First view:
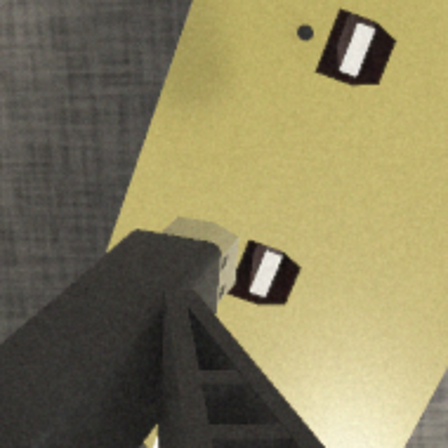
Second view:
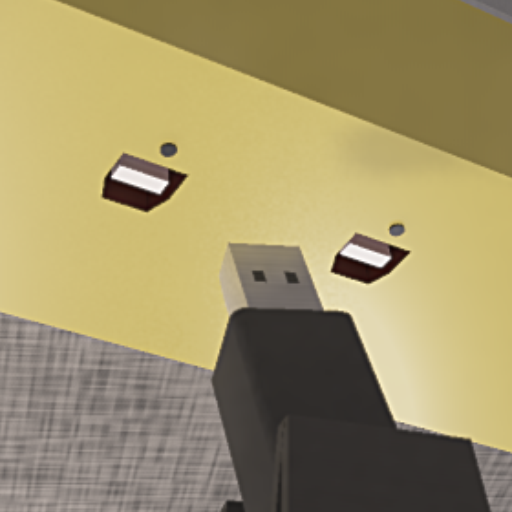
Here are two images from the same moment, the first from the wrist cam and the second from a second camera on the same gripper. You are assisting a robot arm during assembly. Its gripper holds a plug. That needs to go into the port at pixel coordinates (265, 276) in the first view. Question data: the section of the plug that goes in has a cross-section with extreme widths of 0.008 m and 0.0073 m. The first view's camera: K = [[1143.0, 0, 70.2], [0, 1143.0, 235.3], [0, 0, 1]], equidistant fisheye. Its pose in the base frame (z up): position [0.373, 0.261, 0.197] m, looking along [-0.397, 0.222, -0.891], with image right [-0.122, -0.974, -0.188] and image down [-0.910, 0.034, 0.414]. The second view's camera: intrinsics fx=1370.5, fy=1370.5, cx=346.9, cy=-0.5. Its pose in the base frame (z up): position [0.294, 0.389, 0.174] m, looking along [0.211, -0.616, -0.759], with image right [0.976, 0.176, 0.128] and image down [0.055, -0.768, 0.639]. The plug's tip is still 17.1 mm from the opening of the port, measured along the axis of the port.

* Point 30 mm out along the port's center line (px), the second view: [144, 405]
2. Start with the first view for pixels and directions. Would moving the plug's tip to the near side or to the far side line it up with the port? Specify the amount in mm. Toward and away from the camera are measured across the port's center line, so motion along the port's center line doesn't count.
Far side, 10.5 mm
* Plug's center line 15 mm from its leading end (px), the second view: [287, 366]
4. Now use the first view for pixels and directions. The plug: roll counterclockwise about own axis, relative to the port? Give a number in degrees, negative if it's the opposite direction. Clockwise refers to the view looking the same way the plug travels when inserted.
+16
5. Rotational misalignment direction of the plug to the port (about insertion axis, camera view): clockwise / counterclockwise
counterclockwise
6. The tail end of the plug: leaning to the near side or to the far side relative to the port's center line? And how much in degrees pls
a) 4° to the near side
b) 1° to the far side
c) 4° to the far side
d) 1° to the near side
a
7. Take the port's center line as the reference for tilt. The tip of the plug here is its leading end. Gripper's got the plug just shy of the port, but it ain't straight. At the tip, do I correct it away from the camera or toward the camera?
Toward
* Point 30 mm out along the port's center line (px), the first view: [254, 400]
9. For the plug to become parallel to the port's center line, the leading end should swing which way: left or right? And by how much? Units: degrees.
Left, 13°
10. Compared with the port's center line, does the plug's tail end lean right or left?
Left
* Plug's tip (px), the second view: [255, 270]
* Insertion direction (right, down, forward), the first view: [0.19, -0.41, 0.89]
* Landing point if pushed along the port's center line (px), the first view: [217, 196]
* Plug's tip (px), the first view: [207, 253]
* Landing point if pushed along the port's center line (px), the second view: [244, 155]
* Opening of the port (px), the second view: [140, 184]
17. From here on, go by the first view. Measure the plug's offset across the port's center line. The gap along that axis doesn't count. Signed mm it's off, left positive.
7.5 mm
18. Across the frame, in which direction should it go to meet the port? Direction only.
right
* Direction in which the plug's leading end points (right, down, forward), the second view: [-0.27, -0.46, 0.85]
